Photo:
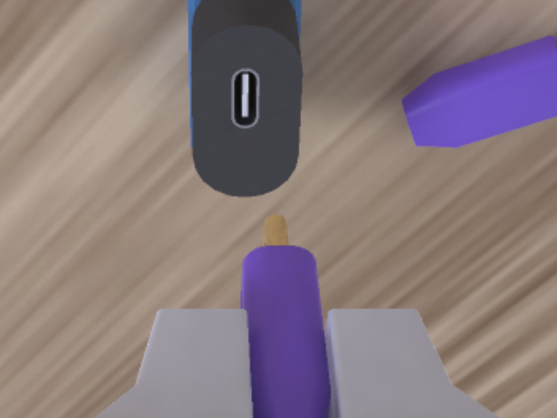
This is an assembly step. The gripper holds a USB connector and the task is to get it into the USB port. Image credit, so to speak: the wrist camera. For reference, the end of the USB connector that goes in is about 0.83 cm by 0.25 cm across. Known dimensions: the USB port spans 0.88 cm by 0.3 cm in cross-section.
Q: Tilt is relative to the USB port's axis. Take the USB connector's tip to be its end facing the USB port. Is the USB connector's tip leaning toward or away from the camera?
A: It's leaning toward the camera.
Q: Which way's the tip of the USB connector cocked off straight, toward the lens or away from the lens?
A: Toward
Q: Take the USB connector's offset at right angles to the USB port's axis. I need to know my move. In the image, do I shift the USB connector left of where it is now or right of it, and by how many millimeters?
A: Left of it, 3 mm
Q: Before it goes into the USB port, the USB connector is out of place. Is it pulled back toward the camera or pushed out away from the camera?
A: Pulled back
